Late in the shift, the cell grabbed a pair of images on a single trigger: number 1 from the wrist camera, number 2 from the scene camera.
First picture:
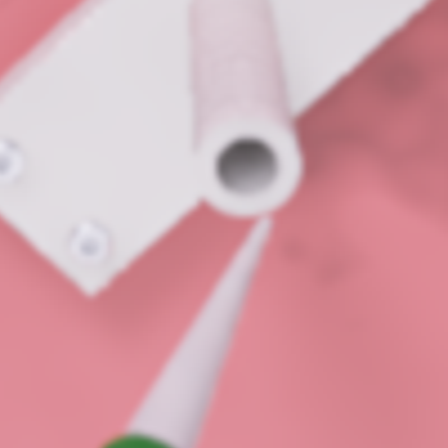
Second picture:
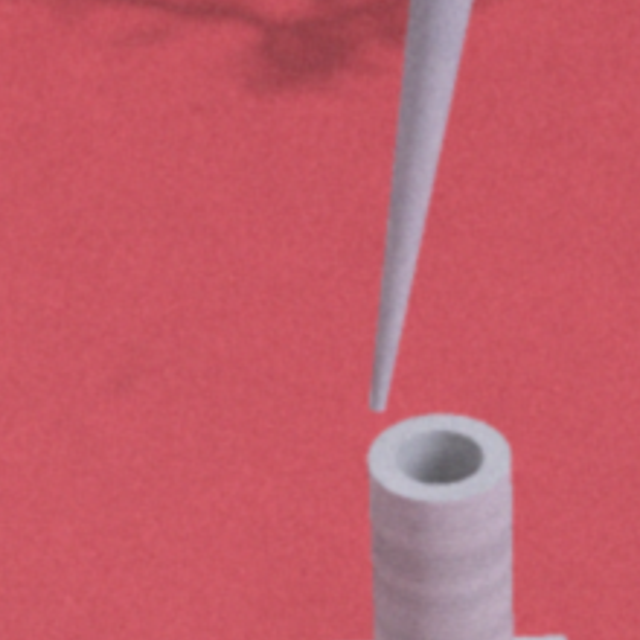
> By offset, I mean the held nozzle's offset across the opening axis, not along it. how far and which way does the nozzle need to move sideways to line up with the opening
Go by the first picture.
1 mm left
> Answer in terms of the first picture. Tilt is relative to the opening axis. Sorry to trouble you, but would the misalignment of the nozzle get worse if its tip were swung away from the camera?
Yes
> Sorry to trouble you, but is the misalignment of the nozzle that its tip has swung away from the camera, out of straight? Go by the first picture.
Yes
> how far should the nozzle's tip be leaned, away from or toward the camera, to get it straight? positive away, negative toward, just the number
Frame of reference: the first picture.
-2°
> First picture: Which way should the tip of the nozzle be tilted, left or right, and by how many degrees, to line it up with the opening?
Left, 13 degrees
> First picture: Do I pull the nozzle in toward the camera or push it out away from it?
Pull it in toward the camera, 4 mm.
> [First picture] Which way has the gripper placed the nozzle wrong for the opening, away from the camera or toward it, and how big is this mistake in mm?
Away from the camera, 4 mm.
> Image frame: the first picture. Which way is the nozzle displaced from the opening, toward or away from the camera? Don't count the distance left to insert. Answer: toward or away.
away
